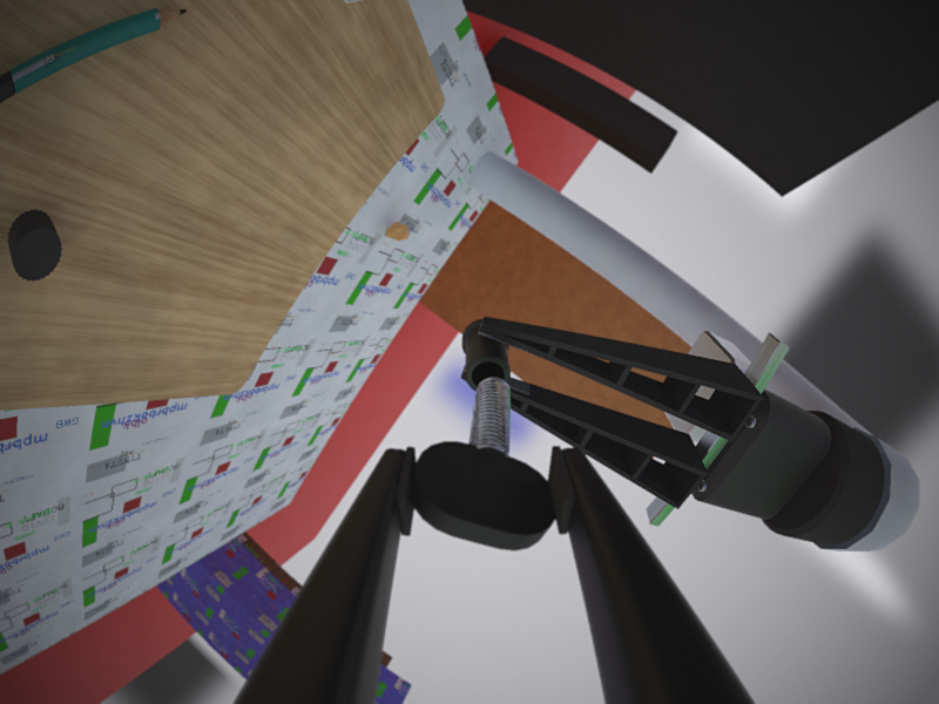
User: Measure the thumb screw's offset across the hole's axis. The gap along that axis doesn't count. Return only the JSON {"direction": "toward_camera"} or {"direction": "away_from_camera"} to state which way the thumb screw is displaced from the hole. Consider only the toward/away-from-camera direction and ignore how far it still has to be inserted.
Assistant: {"direction": "toward_camera"}

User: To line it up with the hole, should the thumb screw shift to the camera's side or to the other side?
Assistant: the other side

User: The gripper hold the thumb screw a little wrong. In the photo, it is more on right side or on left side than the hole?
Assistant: Right side

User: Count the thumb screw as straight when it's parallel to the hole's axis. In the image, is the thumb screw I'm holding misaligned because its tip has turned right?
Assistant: Yes

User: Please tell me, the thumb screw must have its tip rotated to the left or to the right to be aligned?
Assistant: To the left.

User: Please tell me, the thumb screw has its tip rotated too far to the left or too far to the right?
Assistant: Too far to the right.
